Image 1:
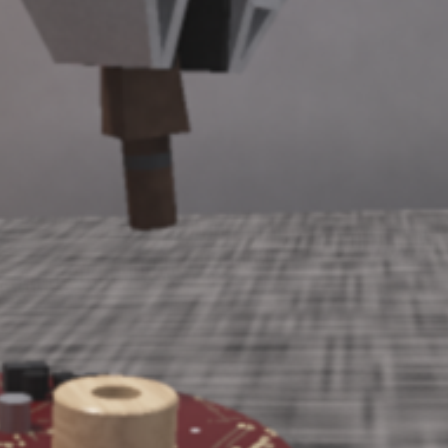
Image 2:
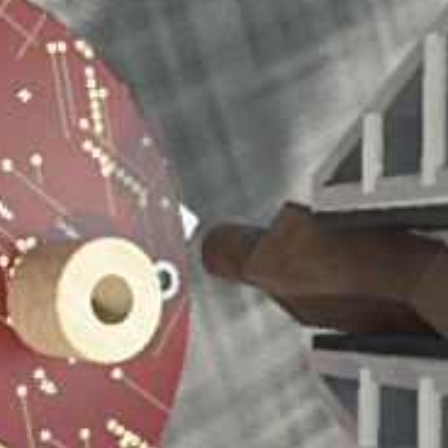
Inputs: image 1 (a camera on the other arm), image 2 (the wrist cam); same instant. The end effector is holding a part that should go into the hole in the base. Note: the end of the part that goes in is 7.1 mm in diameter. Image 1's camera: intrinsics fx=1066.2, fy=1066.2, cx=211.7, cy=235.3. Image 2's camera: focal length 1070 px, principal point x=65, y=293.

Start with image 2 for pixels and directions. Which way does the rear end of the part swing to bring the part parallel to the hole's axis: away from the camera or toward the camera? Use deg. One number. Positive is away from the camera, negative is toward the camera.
4.2

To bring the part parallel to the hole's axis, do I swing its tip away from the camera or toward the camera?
toward

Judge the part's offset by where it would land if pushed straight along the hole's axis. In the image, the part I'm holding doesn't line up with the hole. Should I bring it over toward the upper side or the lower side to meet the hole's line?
lower

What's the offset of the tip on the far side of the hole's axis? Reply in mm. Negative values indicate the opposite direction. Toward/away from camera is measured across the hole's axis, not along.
0.3

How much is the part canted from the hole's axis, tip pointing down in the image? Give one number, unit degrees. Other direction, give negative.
-7.6

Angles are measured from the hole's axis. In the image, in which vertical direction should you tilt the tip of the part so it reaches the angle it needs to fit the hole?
Down

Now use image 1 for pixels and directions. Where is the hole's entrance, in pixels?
x=116, y=392

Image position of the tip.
x=153, y=225

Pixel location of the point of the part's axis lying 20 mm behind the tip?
x=140, y=87

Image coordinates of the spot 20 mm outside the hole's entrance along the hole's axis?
x=122, y=254

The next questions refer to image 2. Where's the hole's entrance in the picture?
x=112, y=300

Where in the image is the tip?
x=223, y=250

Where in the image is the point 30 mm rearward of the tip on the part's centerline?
x=404, y=285

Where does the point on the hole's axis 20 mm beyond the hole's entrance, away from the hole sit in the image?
x=202, y=303

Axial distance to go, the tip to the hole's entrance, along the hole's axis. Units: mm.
23.6 mm

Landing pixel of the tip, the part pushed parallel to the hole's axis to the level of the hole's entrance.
x=114, y=253

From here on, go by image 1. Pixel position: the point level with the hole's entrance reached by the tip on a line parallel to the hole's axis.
x=145, y=383

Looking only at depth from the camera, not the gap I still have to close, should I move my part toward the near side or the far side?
Toward the near side.

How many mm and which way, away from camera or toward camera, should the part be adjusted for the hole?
5.1 mm toward the camera.
